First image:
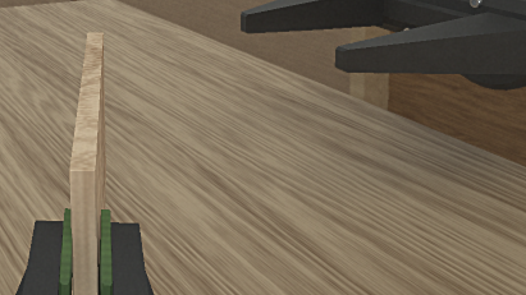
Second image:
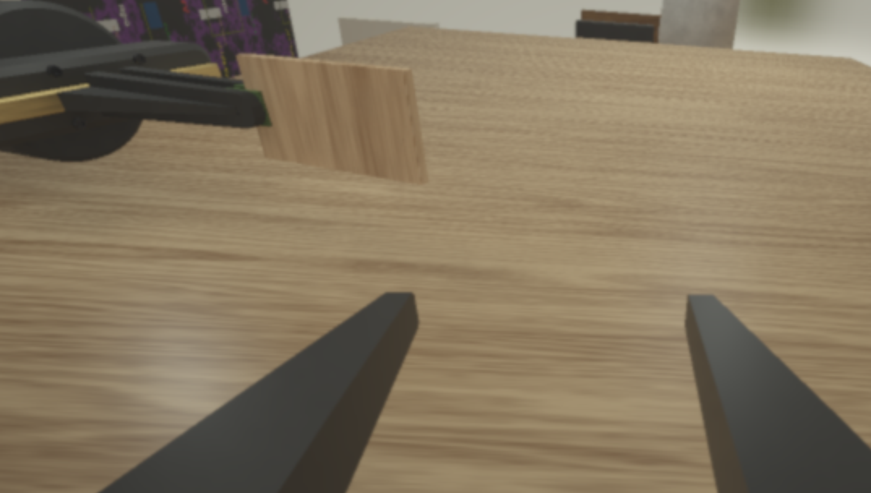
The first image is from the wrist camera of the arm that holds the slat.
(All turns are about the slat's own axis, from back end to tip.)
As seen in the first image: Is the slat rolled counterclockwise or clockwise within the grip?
counterclockwise
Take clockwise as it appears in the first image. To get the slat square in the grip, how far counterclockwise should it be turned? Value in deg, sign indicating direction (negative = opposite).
-2.5
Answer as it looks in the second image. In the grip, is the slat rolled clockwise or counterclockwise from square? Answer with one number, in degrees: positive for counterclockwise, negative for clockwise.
-2.5
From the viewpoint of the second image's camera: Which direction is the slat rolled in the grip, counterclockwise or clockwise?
clockwise
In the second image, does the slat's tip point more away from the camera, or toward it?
toward
